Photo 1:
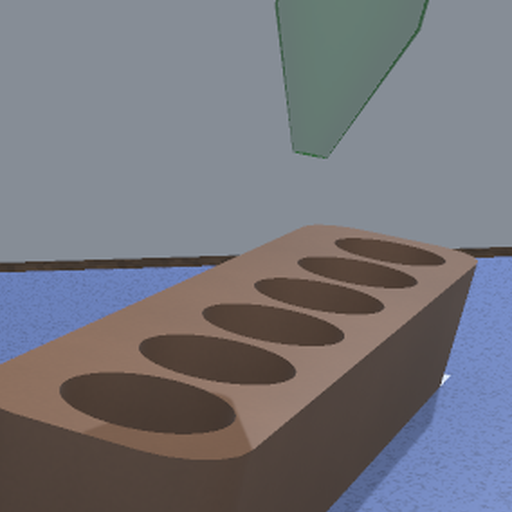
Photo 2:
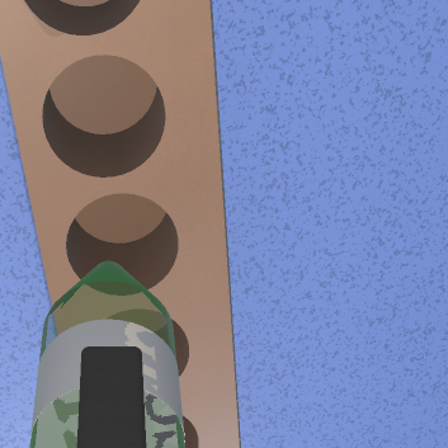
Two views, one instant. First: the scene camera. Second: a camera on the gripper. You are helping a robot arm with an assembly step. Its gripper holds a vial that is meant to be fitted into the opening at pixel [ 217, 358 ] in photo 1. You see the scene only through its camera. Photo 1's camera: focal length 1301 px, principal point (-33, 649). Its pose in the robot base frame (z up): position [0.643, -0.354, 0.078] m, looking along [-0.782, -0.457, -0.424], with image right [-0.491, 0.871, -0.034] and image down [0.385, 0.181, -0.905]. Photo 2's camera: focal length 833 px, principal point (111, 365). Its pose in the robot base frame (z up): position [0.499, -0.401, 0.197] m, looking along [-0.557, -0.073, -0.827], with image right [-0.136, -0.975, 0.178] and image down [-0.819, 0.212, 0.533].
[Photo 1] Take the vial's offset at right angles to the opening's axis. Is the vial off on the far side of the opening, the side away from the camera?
Yes
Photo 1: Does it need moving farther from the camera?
No.
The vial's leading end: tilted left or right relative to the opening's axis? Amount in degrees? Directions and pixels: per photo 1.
left, 2°
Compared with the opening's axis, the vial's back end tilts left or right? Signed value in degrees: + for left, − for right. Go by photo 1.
-2
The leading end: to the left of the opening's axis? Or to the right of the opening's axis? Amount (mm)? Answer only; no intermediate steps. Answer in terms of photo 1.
right, 7.3 mm
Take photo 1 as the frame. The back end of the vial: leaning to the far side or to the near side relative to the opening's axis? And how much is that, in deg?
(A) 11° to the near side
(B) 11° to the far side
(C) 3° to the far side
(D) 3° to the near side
C
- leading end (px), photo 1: (309, 154)
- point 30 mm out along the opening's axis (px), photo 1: (258, 158)
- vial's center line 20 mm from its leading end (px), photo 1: (347, 15)
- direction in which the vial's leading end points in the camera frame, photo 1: [-0.16, 0.88, 0.45]
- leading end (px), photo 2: (108, 273)
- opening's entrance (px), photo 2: (103, 118)
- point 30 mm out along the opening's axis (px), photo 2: (105, 173)
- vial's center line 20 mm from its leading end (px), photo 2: (108, 337)
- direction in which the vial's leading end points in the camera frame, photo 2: [0.00, -0.62, 0.79]
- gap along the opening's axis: 29.2 mm
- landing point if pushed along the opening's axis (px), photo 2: (107, 209)
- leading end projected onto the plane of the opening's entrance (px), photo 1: (268, 337)
